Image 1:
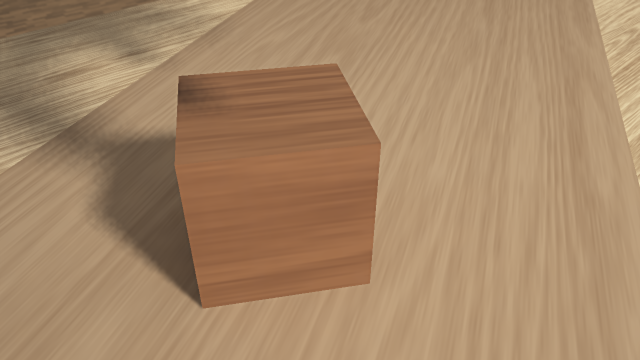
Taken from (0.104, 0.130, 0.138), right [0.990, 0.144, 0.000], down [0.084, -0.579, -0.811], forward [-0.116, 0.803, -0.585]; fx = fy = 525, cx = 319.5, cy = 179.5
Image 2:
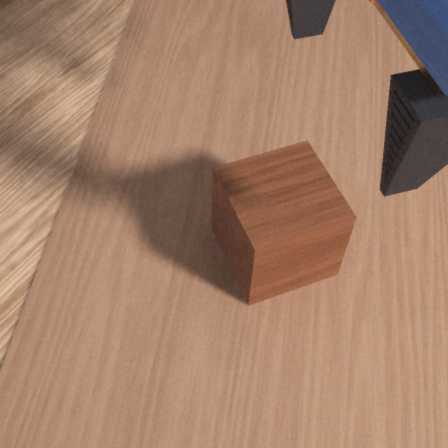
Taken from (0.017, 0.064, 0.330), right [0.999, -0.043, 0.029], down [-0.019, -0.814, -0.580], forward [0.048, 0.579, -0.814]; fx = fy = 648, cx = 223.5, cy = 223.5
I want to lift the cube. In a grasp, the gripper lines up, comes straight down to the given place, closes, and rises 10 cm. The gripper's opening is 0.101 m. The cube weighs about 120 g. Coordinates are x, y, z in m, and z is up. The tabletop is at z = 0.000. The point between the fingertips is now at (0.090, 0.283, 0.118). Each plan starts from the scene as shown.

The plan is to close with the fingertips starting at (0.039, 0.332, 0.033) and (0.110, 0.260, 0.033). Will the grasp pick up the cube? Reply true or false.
true

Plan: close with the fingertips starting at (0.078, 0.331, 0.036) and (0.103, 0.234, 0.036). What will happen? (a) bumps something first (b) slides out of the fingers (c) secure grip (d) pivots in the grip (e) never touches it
c

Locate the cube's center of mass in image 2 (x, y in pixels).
(277, 223)

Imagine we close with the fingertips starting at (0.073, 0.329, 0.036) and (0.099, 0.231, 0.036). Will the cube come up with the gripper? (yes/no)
yes

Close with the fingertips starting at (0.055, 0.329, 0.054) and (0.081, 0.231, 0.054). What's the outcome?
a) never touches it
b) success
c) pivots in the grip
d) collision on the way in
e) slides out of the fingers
b

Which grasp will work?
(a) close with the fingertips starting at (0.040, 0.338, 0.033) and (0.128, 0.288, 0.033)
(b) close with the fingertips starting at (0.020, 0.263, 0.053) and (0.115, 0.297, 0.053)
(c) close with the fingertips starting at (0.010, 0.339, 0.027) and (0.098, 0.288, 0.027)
(b)

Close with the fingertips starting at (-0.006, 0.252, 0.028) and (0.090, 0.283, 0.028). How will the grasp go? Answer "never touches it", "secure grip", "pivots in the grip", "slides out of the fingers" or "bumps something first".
bumps something first

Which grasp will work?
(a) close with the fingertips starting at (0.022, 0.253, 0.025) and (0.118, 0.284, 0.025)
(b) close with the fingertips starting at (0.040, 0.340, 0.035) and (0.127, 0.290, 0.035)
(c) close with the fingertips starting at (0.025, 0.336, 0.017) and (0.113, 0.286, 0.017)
(a)

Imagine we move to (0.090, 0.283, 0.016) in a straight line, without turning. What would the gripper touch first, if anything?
Nothing

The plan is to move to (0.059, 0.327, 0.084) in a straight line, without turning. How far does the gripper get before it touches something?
All the way
